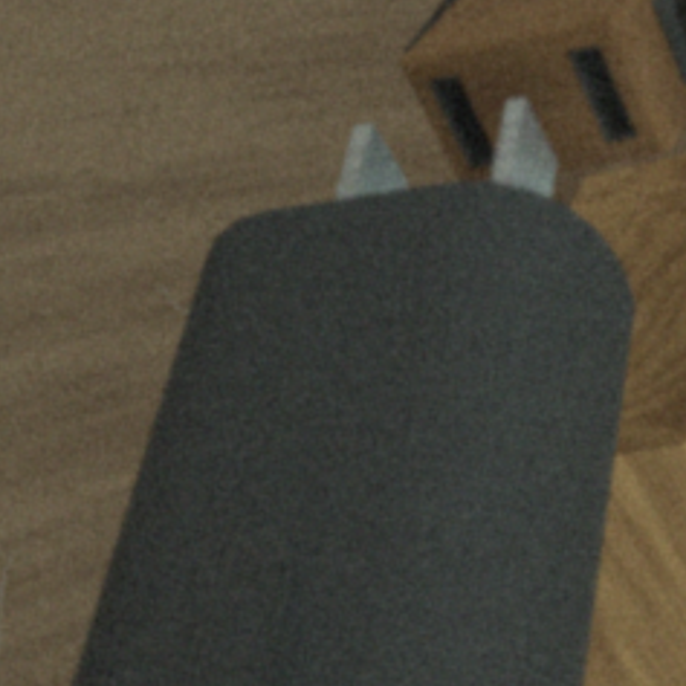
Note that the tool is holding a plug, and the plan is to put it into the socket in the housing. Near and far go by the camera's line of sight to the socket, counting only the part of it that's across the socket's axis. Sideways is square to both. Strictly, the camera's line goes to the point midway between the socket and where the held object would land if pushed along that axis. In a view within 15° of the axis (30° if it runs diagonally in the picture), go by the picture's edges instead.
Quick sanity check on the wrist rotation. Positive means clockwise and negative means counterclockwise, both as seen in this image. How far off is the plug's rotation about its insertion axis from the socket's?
7°
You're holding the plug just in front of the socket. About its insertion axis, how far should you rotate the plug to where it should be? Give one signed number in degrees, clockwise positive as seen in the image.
-7°
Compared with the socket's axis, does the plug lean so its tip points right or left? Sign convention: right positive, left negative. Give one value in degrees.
-18
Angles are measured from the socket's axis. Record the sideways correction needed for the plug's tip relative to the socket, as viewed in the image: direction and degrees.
Right, 18°
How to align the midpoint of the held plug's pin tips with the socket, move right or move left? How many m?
Right, 0.0028 m
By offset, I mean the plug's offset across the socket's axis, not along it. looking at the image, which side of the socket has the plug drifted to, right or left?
left
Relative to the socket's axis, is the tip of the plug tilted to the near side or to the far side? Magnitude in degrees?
Near side, 2°
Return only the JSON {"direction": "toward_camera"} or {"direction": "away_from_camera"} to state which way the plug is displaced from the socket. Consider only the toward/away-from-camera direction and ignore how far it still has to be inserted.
{"direction": "away_from_camera"}
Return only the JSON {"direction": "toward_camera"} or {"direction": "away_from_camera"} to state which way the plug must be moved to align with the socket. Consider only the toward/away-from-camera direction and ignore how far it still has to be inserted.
{"direction": "toward_camera"}
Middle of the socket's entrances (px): (532, 109)
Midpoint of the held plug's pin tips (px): (457, 139)
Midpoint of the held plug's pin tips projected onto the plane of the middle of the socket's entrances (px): (470, 125)
